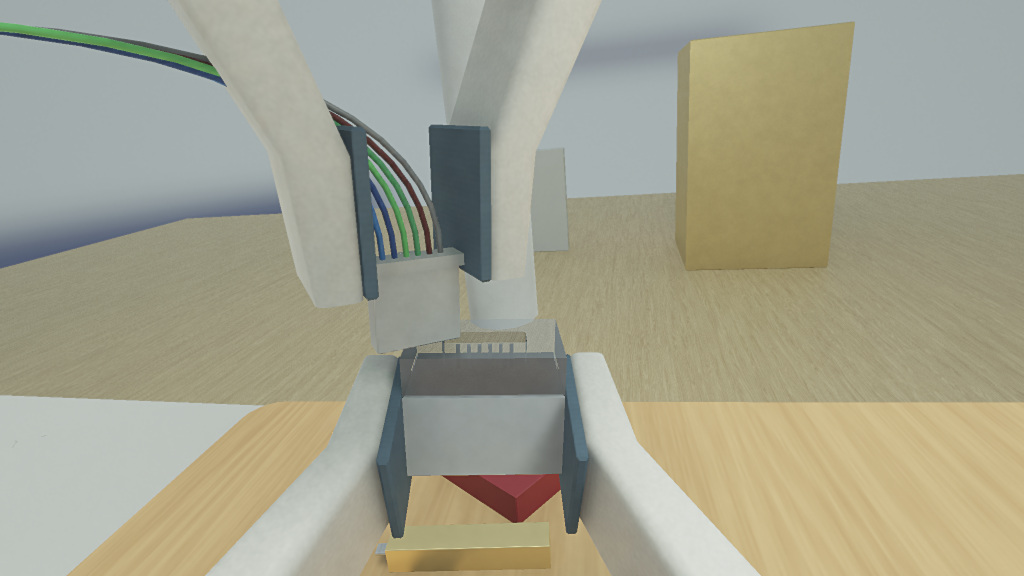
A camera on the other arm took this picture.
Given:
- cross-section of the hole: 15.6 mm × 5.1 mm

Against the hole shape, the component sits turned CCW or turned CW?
CCW

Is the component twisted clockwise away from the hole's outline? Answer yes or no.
No

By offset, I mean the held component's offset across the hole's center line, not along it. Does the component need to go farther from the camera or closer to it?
Farther from the camera, by 3.9 mm.

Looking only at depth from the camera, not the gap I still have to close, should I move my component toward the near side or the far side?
Toward the far side.

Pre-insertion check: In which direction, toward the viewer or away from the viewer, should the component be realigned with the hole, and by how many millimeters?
Away from the viewer, 3.9 mm

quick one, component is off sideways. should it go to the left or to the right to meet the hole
to the right

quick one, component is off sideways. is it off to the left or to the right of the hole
to the left
